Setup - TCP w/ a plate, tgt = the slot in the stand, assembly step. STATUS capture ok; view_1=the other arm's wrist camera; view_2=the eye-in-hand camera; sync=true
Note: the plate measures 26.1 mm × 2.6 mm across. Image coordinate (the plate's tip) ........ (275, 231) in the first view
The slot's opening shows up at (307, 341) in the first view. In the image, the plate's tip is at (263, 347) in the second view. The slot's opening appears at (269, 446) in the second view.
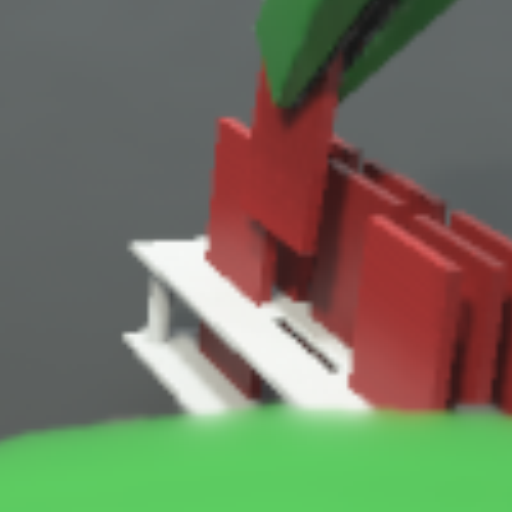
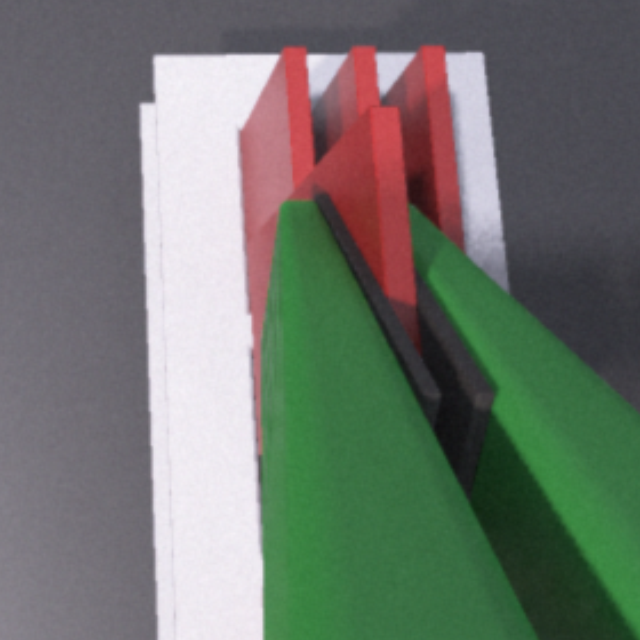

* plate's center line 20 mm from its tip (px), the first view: (291, 125)
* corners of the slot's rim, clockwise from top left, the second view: (252, 347), (275, 347), (288, 550), (263, 550)
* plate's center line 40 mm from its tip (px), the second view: (363, 272)
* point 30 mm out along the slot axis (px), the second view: (321, 418)
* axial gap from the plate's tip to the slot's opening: 17.6 mm
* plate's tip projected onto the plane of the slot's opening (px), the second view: (238, 370)
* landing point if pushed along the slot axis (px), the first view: (266, 321)
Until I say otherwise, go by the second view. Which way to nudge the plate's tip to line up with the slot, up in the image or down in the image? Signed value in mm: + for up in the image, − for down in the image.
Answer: -10.2
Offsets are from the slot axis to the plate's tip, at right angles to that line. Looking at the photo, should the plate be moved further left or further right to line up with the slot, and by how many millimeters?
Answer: Further right, 3.4 mm
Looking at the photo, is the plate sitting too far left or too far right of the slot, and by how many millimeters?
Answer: Too far left, 3.4 mm
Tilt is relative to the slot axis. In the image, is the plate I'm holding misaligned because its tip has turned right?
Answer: No
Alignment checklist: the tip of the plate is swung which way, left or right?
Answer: left
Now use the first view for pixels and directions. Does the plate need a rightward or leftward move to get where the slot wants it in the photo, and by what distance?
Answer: Rightward, 7.9 mm
